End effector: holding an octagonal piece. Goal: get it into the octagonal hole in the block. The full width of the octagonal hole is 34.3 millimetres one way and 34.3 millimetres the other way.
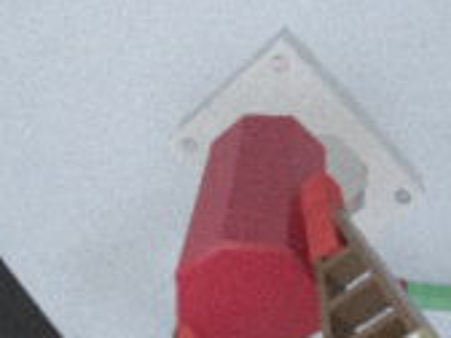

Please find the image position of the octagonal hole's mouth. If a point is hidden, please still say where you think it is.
(312, 183)

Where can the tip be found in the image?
(267, 163)

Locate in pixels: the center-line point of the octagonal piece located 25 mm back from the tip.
(262, 211)

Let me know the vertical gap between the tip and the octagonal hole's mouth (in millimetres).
16

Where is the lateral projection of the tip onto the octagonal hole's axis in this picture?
(309, 207)

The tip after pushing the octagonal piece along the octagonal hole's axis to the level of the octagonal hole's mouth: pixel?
(273, 142)

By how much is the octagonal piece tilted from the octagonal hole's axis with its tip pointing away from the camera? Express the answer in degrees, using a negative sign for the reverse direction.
-5.2

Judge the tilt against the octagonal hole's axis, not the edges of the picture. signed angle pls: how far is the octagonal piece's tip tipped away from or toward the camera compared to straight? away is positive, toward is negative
-5.2°

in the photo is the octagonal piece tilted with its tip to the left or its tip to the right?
left

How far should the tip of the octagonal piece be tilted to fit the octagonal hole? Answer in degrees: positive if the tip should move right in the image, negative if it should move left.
+3.8°

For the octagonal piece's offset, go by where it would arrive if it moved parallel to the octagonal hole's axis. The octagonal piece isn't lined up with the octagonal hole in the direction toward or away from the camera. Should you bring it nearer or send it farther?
Farther

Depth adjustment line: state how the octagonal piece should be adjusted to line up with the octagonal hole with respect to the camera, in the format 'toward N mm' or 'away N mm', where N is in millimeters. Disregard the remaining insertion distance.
away 11 mm
